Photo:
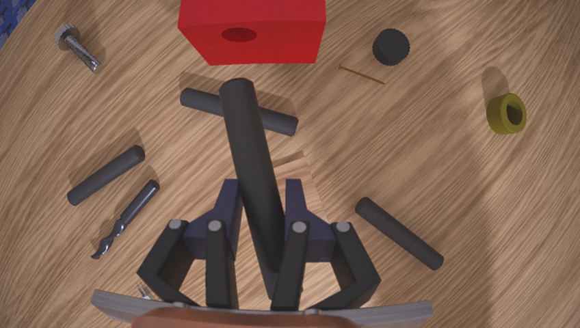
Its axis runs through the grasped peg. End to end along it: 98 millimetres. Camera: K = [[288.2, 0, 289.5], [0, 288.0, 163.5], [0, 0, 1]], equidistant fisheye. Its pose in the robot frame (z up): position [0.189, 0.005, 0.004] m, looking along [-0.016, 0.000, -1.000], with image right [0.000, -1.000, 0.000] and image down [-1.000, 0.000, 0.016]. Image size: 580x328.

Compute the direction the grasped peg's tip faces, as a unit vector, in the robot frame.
[0.97, 0.24, -0.07]

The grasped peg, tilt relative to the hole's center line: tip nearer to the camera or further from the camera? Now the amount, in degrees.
6.4 degrees further

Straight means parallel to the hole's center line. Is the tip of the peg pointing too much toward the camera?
No

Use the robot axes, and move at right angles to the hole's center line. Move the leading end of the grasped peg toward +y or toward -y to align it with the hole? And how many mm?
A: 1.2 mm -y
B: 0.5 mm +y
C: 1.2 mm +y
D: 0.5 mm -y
A

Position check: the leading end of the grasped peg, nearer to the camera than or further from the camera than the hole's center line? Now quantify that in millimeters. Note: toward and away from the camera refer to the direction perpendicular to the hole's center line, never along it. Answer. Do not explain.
2.0 mm further

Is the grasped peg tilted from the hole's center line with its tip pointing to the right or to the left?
Left

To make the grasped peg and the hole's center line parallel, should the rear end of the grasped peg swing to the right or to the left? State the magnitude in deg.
12.6 degrees left
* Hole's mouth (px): (239, 35)
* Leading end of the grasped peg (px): (235, 83)
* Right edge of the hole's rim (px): (257, 35)
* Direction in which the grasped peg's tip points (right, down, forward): [-0.24, -0.97, 0.05]
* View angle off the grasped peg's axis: 69.0 degrees
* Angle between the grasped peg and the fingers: 47.0 degrees
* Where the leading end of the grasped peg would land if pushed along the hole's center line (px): (237, 36)
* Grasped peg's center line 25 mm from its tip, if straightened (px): (233, 138)
